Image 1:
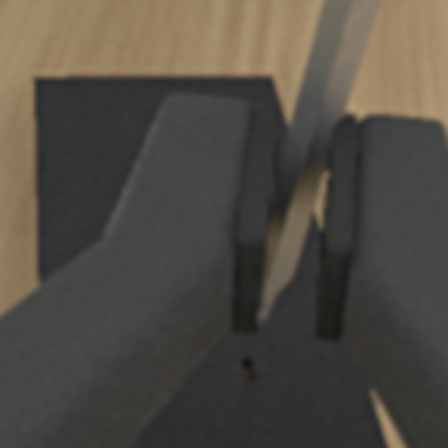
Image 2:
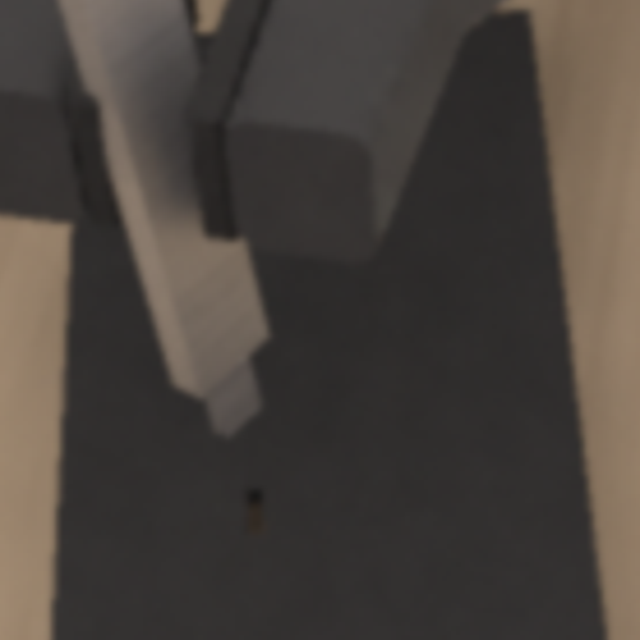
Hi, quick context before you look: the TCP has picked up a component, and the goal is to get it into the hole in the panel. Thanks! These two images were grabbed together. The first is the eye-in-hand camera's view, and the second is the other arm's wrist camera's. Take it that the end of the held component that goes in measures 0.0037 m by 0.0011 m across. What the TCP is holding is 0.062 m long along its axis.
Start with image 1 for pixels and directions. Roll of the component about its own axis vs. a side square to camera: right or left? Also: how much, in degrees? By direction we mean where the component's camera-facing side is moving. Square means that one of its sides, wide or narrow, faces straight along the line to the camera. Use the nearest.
Can't tell exactly from this view: somewhere between 34.0° left and 2.0° left. A closer look or another angle would help.

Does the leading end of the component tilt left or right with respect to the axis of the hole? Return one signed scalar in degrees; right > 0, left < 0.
-6.4

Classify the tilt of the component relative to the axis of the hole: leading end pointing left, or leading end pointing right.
left

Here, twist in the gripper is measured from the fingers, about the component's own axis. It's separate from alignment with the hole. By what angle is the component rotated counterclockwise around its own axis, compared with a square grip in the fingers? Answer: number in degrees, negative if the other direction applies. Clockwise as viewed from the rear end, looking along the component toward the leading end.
-28.1

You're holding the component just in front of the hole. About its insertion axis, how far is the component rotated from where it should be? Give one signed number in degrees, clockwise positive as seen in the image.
+41.6°

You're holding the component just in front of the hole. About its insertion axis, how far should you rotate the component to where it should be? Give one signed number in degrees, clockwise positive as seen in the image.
-41.6°

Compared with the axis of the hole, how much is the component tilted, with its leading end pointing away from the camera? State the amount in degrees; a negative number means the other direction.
7.5

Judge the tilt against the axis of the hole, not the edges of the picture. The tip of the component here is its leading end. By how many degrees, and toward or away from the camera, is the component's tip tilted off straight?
7.5 degrees, away from the camera.

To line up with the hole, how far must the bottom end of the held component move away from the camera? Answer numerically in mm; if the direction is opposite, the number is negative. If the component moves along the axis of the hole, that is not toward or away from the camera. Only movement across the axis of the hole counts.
1.3

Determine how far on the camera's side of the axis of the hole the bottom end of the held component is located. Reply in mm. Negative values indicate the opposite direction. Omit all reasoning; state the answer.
1.3
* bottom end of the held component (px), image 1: (257, 321)
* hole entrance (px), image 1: (248, 369)
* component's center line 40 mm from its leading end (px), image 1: (335, 61)
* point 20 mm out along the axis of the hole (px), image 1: (261, 249)
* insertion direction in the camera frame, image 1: [-0.14, 0.76, 0.63]
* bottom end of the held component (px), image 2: (238, 419)
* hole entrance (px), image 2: (254, 511)
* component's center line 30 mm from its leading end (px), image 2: (146, 89)
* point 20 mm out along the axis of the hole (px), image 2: (222, 347)
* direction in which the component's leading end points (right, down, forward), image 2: [0.11, 0.74, 0.67]
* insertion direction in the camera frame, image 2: [0.02, 0.64, 0.77]
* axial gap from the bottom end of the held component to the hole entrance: 9.9 mm
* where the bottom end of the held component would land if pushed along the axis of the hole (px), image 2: (253, 497)
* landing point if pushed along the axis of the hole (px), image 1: (250, 377)

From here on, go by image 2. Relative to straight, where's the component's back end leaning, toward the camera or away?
It's leaning away from the camera.

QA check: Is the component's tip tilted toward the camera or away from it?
The tip is tilted 9.4° toward the camera.

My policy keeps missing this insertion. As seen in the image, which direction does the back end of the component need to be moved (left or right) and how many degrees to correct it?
Right, 3.2 degrees

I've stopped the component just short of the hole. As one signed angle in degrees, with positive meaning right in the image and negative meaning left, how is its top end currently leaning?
-3.2°
